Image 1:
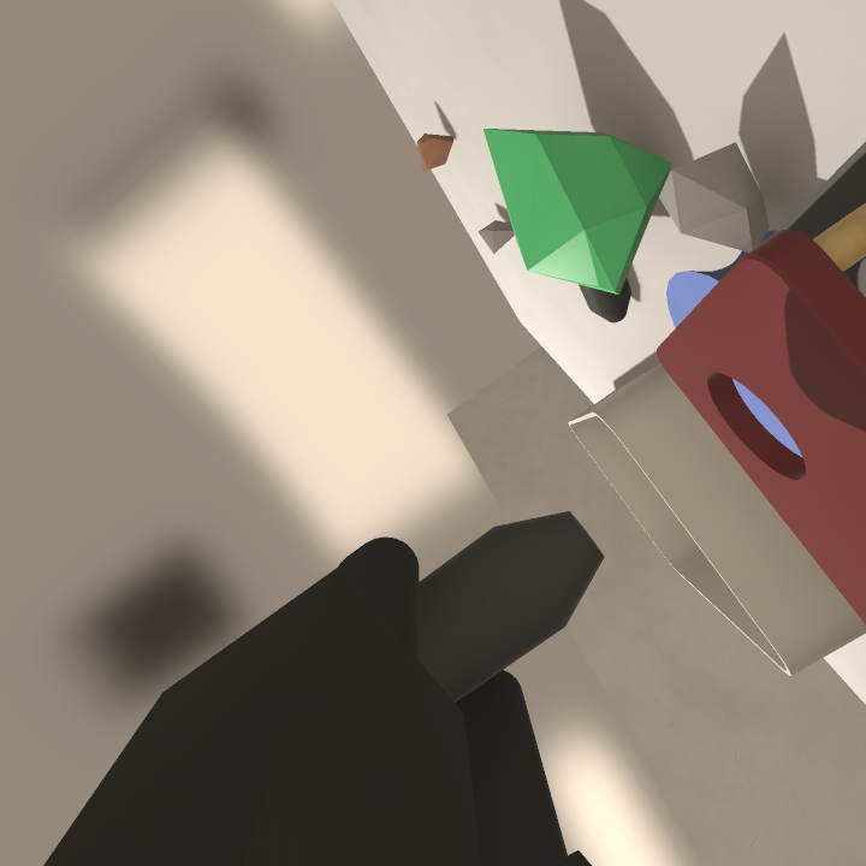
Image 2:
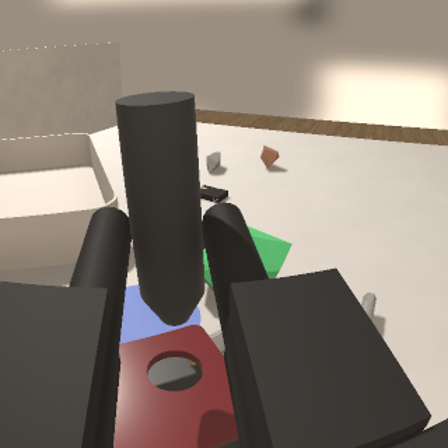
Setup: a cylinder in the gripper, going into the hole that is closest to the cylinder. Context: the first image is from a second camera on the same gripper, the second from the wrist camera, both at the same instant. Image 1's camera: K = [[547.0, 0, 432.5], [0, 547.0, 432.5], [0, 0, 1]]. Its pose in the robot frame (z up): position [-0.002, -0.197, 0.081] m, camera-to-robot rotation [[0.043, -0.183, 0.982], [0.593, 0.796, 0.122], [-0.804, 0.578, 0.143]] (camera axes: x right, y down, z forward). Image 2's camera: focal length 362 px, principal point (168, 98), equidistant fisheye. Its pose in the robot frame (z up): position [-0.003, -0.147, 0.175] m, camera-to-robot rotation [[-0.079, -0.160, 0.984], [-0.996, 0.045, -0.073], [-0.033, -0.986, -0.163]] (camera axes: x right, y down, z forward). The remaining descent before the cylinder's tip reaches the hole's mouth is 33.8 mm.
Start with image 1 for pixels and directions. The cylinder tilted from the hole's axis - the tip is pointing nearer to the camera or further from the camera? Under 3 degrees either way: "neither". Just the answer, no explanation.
neither

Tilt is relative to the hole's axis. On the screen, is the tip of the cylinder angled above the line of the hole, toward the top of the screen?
Yes
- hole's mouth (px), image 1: (753, 425)
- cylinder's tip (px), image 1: (586, 533)
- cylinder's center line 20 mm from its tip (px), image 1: (497, 597)
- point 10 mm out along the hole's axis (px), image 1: (702, 458)
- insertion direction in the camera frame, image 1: [0.80, -0.58, -0.14]
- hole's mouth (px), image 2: (174, 370)
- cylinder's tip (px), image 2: (175, 316)
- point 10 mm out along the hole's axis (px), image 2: (174, 355)
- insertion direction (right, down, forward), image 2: [0.03, 0.99, 0.16]
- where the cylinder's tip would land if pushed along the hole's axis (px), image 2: (177, 372)
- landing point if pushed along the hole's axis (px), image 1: (755, 423)
